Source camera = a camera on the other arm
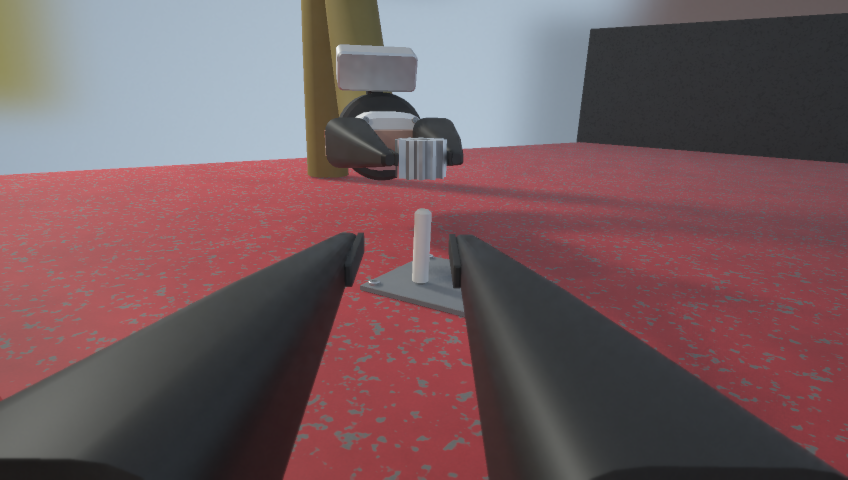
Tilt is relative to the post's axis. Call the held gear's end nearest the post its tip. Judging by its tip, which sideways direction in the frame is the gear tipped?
Right

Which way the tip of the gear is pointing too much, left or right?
It points too much to the right.

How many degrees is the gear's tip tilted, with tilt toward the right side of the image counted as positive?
2°

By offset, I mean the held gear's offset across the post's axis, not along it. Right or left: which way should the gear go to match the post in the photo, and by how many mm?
Right, 2.1 mm

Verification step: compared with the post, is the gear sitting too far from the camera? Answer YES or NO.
NO

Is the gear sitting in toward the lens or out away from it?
in

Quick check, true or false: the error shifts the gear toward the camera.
True
